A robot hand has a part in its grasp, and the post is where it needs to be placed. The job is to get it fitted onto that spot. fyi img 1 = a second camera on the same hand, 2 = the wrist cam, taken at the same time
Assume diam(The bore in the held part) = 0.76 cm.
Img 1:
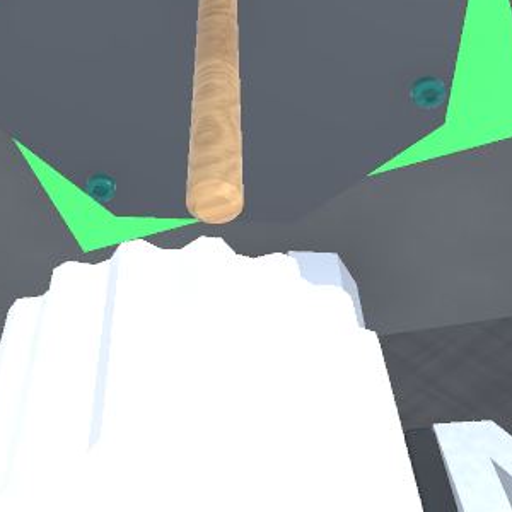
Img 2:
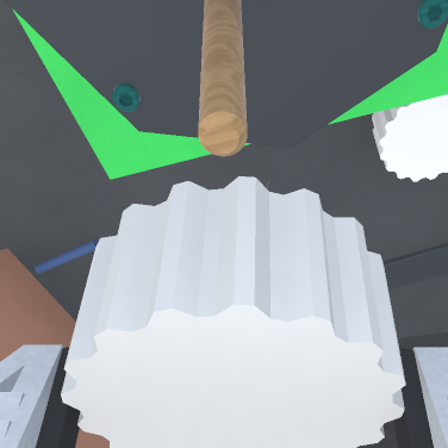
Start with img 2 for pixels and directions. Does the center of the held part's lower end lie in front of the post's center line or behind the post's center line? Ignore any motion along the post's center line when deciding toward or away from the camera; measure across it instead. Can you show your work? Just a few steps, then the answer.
Img 2: leading end at [238, 298], post at [222, 139]
Img 1: leading end at [185, 381], post at [214, 209]
Let g be the gap along the axis, d the offset away from img 2's camera, and s the offset to the right in img 2
s ≈ 1.9 mm
In img 2 it looks 18.2 mm out along the axis: 0.54 g + 0.84 d - 0.02 s = 18.2
In img 1 it looks 15.2 mm out along the axis: 0.68 g - 0.73 d + 0.08 s = 15.2
Solving: g = 26.9 mm, d = 4.4 mm
=> behind
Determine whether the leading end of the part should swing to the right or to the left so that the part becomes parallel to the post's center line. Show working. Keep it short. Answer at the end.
Leading end at [238, 298]
10 mm back along its center line: [236, 365]
If it were straight, that would be at [240, 365]
The difference has a component of 3.9 px to the left
At about 8.87 px/mm, that's 3.9 / 8.87 = 0.4 mm
Its tail end leans asin(0.4 / 10) = 2° that way, so its leading end points to the right
=> left
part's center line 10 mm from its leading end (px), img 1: [185, 496]
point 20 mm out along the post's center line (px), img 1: [212, 349]
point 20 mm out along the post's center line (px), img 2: [222, 233]
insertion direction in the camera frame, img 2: [-0.04, -0.81, 0.58]
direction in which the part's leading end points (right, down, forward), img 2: [0.01, -0.81, 0.58]
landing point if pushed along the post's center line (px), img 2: [235, 166]
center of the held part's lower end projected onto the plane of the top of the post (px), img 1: [195, 182]
